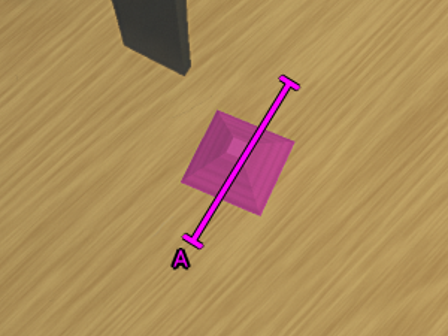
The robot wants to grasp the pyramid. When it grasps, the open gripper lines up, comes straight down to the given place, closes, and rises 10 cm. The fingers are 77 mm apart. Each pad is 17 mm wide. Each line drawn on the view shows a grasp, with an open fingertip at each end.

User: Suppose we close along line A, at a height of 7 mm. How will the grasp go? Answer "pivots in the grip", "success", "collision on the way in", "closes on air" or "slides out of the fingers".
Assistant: slides out of the fingers
